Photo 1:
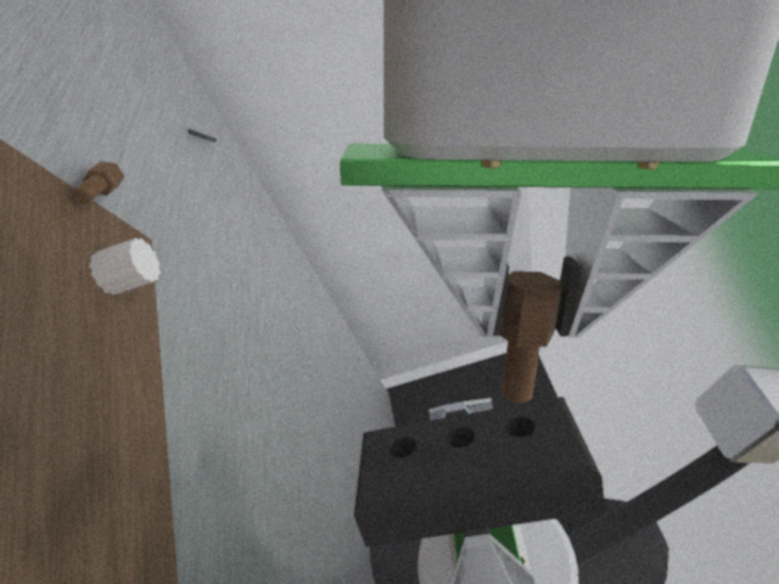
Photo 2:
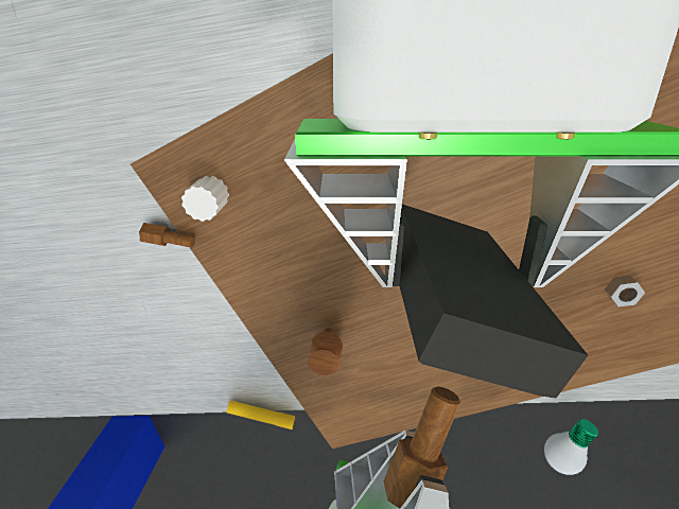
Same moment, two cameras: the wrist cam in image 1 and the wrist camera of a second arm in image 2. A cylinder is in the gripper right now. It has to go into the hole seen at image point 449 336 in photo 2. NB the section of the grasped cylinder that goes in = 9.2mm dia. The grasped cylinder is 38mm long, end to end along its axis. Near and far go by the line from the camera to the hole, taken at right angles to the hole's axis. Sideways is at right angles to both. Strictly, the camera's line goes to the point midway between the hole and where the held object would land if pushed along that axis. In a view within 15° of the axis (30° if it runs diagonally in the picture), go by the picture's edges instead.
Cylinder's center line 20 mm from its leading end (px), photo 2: (424, 449)
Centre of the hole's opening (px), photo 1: (520, 426)
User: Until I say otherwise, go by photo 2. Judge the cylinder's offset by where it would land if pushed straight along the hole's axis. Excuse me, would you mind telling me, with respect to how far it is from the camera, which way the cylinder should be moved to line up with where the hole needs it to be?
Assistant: Nearer the camera
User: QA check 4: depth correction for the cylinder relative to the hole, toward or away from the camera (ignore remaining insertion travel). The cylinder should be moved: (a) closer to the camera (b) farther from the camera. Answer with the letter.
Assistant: a
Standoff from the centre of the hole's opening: 20.3 mm
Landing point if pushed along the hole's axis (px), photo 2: (476, 343)
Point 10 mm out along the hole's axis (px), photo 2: (434, 362)
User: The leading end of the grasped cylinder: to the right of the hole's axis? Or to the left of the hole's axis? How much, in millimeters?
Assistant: 7.4 mm right
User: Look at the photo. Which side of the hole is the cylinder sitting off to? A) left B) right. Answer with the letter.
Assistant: B
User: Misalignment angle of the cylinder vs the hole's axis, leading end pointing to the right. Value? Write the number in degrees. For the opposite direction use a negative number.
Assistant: -7.6
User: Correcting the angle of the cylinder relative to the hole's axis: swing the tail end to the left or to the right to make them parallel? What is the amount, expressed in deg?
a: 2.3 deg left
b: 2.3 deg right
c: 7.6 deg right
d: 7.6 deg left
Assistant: d
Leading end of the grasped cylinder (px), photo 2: (446, 393)
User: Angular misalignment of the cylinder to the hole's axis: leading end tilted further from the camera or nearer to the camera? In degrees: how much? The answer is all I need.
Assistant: 12.7 deg further
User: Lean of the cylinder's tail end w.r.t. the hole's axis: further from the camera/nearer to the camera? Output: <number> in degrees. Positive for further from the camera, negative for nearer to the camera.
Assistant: -12.7
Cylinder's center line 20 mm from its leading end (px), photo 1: (524, 338)
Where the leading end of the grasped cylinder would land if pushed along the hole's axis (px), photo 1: (525, 445)
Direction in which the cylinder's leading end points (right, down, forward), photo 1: [-0.01, 0.90, 0.43]
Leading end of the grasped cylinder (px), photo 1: (516, 395)
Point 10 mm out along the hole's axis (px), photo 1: (515, 403)
